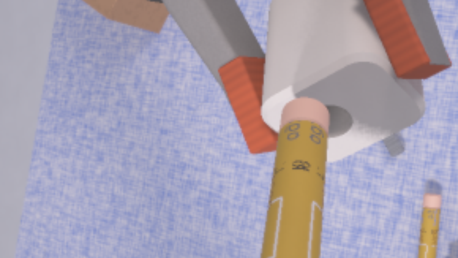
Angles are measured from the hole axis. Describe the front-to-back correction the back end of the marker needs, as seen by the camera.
Leaning away from the camera
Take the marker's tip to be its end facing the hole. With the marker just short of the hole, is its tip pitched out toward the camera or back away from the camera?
Back away from the camera
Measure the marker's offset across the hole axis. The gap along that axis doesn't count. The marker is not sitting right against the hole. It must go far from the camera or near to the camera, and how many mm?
Far from the camera, by 13.6 mm.
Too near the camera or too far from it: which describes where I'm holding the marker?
Too near the camera.
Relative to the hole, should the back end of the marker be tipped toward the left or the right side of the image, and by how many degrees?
Toward the right side, 3 degrees
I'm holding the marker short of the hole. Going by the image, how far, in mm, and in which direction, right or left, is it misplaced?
5.8 mm, left
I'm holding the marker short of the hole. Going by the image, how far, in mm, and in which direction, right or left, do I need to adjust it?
5.8 mm, right
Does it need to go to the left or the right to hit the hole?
right
